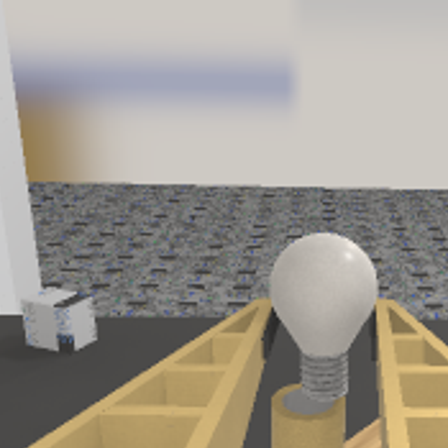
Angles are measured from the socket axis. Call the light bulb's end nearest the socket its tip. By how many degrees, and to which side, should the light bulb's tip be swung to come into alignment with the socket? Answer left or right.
2 degrees, left
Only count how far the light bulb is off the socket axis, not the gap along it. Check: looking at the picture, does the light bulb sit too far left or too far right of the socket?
Too far right
